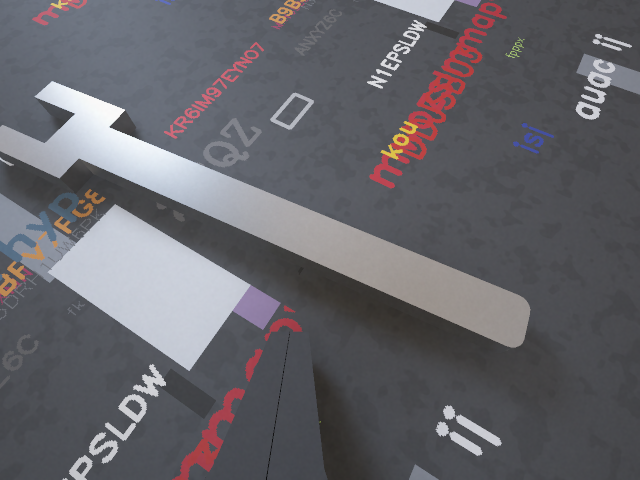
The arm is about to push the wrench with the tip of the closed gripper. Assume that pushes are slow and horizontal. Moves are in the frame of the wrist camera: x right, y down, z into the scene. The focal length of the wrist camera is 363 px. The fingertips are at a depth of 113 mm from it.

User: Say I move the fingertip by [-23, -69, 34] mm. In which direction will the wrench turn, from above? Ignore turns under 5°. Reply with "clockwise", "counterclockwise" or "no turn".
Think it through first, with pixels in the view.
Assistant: The push goes from [290, 339] to [240, 146].
In the view, it goes mostly up.
The center of mass is at [214, 199].
The push's line passes right of the center of mass.
Pushing up, right of the center of mass, turns it counterclockwise.
Answer: counterclockwise
